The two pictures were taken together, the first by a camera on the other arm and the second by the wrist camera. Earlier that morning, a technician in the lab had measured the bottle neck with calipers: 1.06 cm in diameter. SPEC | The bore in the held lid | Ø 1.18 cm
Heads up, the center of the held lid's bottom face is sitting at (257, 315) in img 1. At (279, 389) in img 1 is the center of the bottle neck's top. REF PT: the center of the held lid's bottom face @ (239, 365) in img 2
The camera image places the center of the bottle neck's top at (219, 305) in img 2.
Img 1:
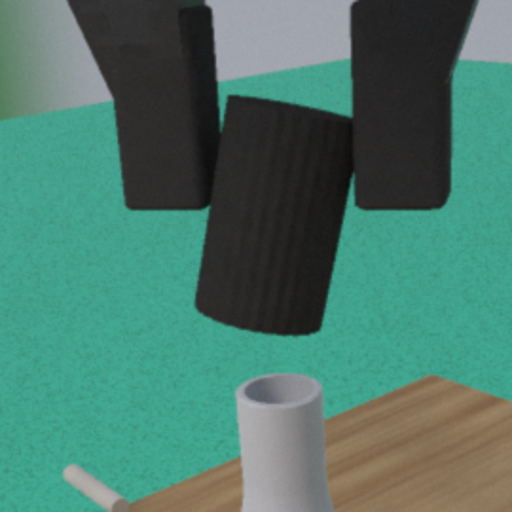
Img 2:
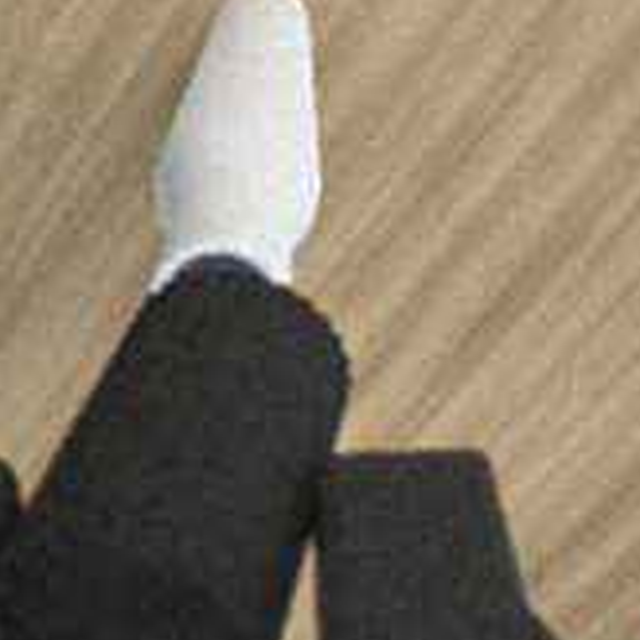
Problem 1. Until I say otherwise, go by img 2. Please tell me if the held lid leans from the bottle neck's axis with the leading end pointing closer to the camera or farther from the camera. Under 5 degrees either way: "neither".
closer
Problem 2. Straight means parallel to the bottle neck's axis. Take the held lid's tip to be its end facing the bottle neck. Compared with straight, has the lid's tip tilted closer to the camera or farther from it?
Closer to the camera.
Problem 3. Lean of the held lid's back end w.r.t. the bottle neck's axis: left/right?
left
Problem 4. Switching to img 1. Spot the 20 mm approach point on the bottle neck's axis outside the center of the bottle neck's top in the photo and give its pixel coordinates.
(268, 228)
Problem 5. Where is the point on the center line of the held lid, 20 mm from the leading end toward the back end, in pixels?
(289, 145)
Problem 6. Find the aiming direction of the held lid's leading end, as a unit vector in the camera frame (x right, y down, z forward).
[-0.18, 0.92, 0.36]
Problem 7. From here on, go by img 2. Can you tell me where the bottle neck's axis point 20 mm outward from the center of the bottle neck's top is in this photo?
(198, 455)
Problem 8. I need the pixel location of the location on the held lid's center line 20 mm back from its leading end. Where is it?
(145, 589)
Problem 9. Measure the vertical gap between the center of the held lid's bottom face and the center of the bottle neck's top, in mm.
9.5 mm
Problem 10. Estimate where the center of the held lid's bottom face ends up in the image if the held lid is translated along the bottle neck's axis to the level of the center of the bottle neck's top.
(244, 303)
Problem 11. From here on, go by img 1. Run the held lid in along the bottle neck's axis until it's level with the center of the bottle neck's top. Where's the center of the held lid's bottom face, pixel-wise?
(263, 389)
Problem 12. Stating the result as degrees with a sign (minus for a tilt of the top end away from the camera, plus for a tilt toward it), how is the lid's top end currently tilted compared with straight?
-5°
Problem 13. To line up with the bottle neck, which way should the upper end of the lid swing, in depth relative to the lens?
Toward the lens
